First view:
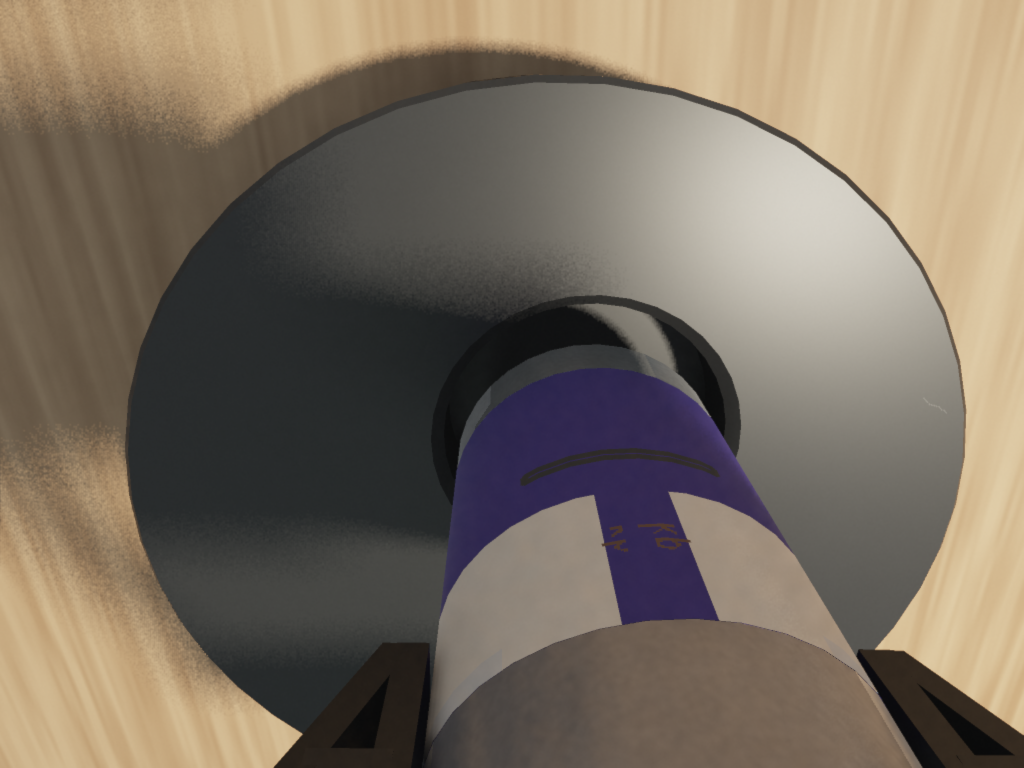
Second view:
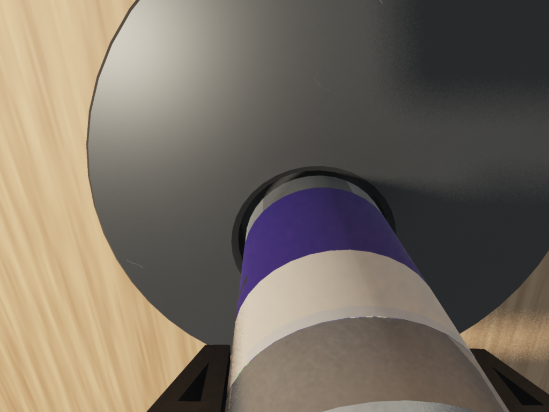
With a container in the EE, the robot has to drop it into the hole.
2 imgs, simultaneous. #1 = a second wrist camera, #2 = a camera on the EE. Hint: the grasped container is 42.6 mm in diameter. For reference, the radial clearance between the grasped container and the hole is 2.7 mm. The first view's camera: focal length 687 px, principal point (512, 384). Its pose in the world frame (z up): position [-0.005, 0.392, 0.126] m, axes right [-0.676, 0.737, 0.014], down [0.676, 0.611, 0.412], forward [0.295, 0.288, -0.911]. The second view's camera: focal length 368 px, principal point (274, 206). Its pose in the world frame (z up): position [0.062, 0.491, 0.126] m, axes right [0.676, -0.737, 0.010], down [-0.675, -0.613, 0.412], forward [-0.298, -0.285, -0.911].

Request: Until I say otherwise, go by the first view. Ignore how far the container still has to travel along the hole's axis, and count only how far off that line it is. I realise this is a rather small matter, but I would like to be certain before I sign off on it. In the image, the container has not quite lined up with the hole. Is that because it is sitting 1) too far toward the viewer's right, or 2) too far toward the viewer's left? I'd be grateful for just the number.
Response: 2
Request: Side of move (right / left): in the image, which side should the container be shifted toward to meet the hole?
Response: Right
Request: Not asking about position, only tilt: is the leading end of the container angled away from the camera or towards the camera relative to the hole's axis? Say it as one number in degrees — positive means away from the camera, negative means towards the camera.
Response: 0
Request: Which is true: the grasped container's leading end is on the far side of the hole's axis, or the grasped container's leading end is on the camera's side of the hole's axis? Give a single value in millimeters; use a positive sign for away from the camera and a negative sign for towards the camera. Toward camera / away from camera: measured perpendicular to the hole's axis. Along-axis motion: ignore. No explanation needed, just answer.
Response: 2.4
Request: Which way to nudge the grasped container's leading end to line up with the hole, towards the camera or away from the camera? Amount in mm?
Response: towards, 2.4 mm
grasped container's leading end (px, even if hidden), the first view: (584, 457)
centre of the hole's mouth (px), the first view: (585, 444)
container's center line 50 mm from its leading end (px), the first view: (637, 705)
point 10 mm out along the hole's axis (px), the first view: (593, 475)
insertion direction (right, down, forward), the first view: [-0.01, -0.41, 0.91]
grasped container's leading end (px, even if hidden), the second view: (314, 237)
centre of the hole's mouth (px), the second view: (313, 244)
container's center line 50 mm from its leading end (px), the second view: (343, 367)
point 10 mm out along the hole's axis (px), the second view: (317, 261)
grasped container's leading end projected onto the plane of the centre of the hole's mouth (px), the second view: (314, 237)
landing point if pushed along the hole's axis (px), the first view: (584, 457)
